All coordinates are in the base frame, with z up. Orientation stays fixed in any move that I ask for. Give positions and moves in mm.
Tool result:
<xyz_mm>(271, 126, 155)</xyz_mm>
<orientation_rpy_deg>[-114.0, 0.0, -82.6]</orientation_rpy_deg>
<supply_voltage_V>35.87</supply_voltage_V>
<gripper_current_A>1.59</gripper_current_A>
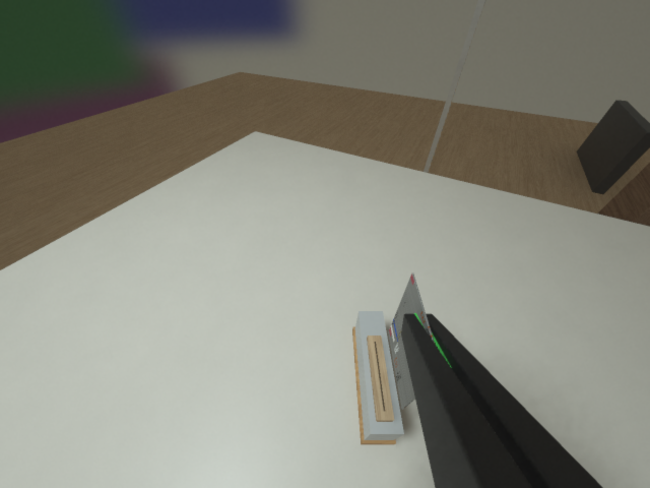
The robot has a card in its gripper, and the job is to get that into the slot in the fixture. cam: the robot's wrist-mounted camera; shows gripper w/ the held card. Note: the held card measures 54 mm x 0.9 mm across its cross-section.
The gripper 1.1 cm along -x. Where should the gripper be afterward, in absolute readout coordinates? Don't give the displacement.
(260, 126, 155)
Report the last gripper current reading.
1.59 A
